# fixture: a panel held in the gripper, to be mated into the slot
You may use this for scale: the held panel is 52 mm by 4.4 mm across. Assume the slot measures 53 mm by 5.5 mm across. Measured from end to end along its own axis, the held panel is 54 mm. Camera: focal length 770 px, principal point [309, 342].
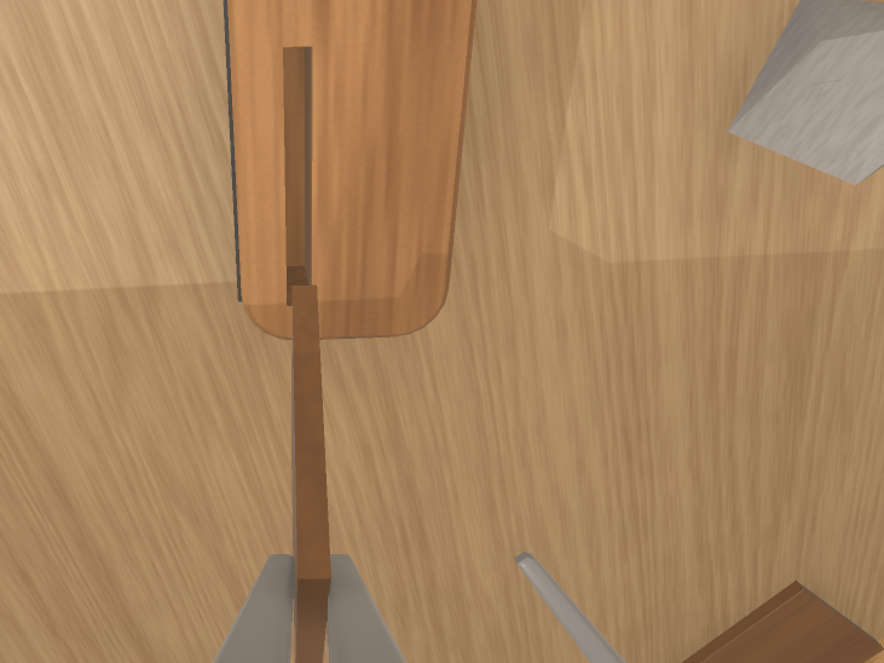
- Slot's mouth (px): [298, 186]
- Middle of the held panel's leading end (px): [302, 375]
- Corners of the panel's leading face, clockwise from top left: [291, 284], [317, 284], [310, 446], [291, 446]
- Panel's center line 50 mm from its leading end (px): [309, 621]
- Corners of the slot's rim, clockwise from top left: [282, 46], [312, 46], [311, 305], [286, 306]
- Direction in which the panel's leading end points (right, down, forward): [-0.03, -0.76, 0.65]
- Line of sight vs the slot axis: 18°
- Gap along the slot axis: 17.4 mm
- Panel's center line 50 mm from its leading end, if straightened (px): [325, 555]
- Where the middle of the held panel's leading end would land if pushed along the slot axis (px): [297, 334]
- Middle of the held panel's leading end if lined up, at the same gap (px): [304, 216]
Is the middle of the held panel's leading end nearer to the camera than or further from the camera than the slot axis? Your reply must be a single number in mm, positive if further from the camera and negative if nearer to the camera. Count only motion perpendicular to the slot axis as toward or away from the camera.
33.3
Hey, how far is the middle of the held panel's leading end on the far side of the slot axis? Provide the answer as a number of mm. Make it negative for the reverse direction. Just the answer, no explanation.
33.3
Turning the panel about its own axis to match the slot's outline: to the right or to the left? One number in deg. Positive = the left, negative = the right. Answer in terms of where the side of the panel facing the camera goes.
0
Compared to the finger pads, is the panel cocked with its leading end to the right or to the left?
Left
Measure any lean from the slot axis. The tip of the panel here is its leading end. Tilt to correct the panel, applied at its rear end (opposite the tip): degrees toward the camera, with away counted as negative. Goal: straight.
20°
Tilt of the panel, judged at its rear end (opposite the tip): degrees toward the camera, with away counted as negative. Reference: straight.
-20°
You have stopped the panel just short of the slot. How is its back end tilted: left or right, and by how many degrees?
Left, 5°
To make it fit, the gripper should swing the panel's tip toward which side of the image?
Left
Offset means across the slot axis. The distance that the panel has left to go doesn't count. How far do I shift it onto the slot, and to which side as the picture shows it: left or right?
5.1 mm to the right
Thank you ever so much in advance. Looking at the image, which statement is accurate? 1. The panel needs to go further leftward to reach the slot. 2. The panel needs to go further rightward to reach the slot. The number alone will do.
2
